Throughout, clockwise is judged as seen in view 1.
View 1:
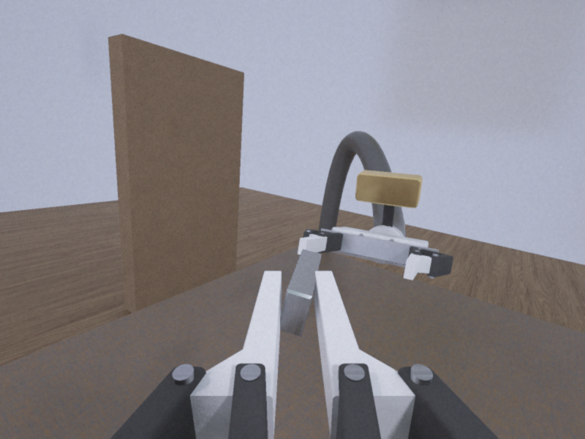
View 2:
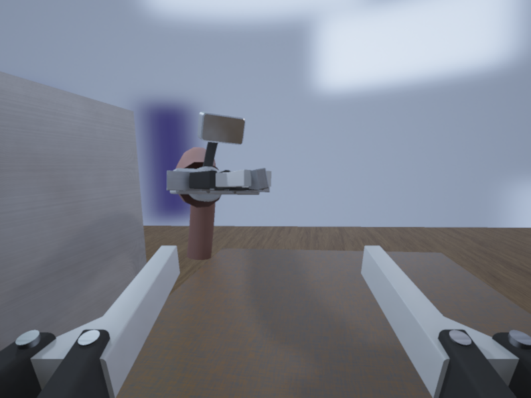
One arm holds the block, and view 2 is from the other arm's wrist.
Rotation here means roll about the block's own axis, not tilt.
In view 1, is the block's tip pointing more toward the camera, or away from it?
away
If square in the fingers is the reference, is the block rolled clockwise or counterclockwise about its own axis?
clockwise
